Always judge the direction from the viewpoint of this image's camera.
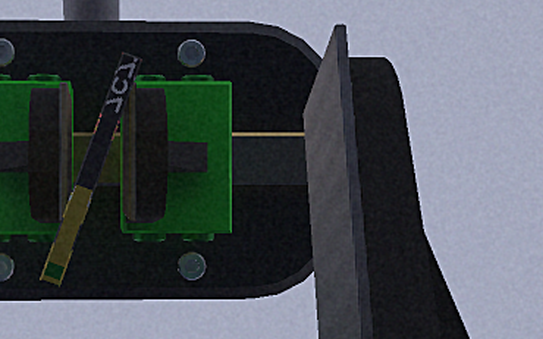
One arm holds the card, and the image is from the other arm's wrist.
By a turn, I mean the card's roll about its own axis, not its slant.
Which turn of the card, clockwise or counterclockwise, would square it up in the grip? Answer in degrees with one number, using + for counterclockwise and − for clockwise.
+20
